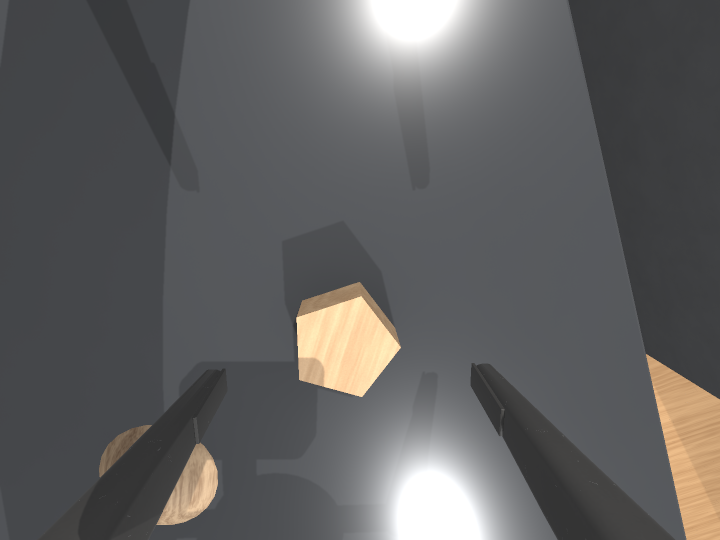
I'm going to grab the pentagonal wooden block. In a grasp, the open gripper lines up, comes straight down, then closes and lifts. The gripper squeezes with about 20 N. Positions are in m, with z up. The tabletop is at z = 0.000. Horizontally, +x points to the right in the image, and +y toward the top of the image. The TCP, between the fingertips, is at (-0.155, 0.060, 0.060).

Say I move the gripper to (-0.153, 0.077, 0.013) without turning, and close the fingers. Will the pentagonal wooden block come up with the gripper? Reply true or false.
true

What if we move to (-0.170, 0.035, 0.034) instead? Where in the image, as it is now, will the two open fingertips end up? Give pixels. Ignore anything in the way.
(212, 404) and (419, 399)

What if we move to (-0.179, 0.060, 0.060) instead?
(164, 380) and (410, 374)
